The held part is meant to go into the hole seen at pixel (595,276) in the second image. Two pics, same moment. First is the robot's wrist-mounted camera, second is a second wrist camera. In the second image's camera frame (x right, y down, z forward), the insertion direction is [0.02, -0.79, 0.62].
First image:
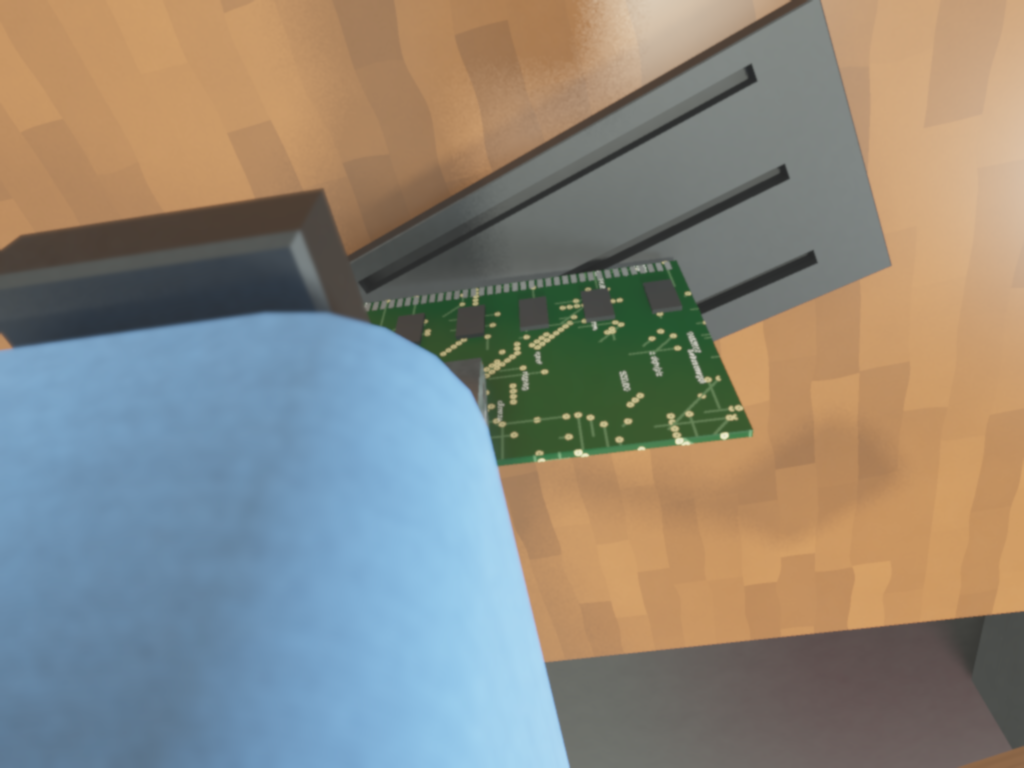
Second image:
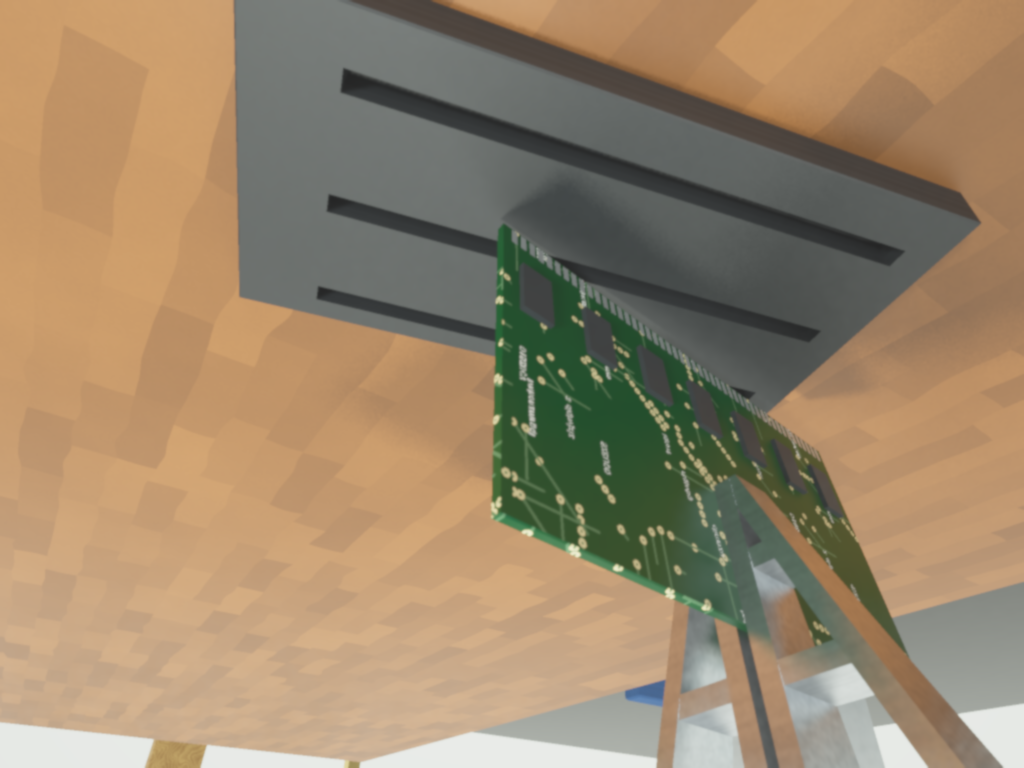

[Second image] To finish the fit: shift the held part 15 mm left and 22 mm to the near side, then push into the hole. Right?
No. Swing the held part's tail end 3 deg left and 6 deg to the far side, pivoting on its leading end. Turn it 21 deg counterclockwise, as seen from its tail end. Then make that move, and slide it straight in.
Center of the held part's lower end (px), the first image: [471, 291]
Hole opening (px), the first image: [581, 272]
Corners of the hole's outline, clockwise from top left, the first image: [410, 349], [782, 164], [788, 179], [418, 360]
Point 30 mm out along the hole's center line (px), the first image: [587, 331]
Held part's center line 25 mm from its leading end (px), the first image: [466, 351]
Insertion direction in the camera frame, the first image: [0.05, -0.55, 0.84]
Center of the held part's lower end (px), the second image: [685, 358]
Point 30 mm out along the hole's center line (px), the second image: [605, 402]
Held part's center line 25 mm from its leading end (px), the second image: [712, 452]
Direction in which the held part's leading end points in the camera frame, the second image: [-0.01, -0.71, 0.71]
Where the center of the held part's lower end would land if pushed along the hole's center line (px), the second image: [681, 340]
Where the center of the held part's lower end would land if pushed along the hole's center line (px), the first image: [473, 282]
